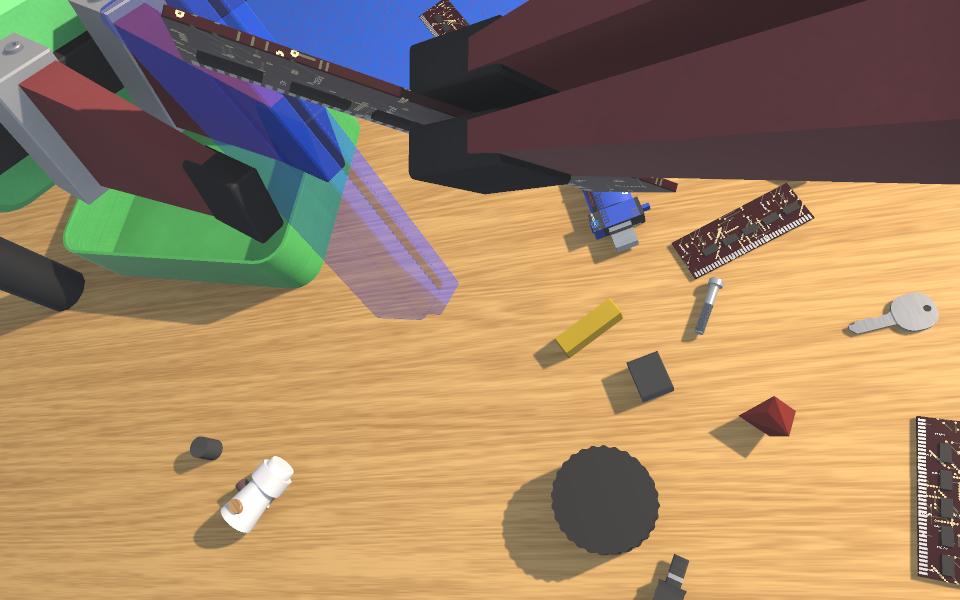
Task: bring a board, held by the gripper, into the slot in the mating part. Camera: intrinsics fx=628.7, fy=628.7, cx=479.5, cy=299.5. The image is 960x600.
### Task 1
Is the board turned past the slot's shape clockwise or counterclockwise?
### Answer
counterclockwise
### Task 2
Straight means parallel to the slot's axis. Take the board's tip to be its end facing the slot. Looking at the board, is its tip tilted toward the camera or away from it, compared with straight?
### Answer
away
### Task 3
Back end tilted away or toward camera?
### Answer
toward
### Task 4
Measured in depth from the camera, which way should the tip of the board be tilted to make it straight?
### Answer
Toward the camera
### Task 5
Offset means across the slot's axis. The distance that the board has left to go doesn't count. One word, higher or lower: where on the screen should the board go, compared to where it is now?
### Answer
lower
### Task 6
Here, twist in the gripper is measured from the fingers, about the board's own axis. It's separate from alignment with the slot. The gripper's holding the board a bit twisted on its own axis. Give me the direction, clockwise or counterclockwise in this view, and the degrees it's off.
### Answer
Clockwise, 12°
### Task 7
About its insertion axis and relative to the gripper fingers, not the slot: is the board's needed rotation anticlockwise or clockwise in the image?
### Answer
anticlockwise
